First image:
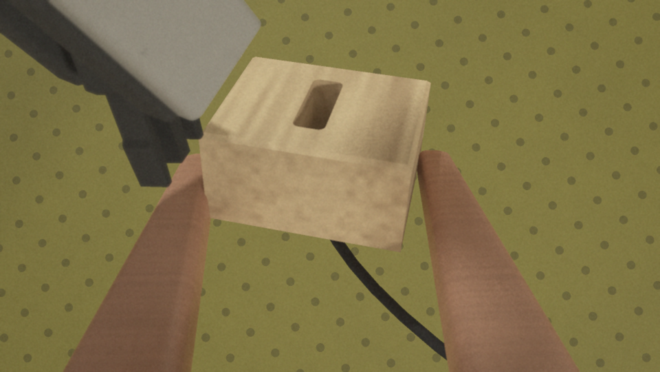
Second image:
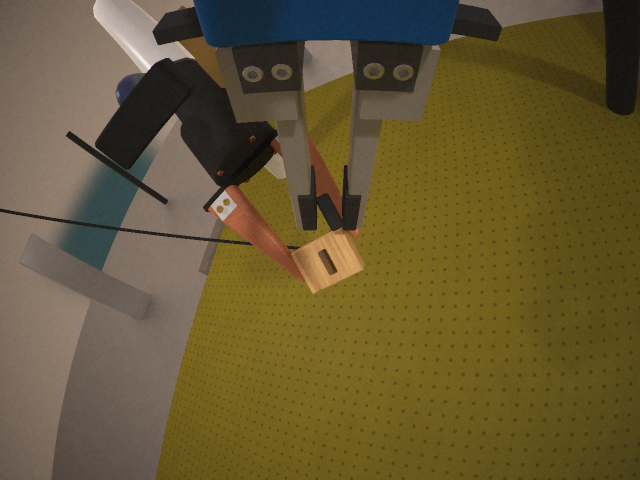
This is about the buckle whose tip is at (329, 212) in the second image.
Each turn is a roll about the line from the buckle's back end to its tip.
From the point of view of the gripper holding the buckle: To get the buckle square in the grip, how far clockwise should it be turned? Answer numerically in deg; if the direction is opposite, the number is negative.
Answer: 27.8
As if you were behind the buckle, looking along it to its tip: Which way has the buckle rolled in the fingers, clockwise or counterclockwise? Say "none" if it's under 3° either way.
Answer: Counterclockwise
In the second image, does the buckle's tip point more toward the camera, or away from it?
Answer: Away
